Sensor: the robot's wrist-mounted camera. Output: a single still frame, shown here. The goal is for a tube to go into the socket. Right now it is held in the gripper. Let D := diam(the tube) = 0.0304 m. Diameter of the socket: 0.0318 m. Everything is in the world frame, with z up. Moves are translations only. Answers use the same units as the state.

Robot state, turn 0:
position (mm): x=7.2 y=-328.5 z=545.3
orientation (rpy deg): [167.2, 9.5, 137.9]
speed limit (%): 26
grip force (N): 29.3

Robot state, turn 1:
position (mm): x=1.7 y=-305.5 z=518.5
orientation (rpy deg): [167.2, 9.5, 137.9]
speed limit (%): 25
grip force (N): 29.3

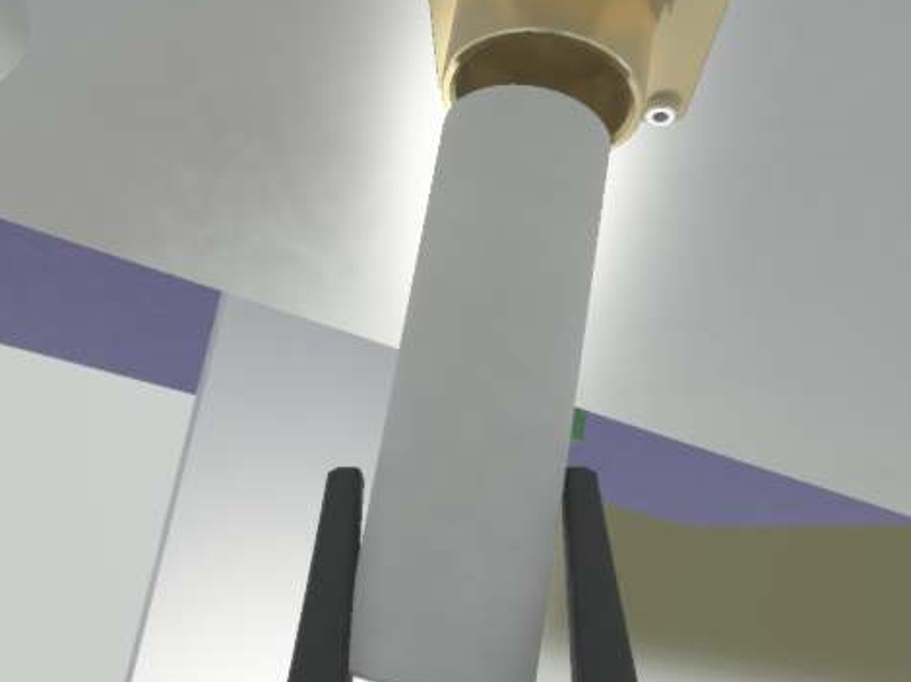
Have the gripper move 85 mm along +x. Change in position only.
x=85.0 y=0.0 z=0.0

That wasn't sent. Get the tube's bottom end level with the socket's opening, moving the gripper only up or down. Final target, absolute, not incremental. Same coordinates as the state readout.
x=1.7 y=-305.5 z=510.9

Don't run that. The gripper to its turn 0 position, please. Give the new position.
x=7.2 y=-328.5 z=545.3
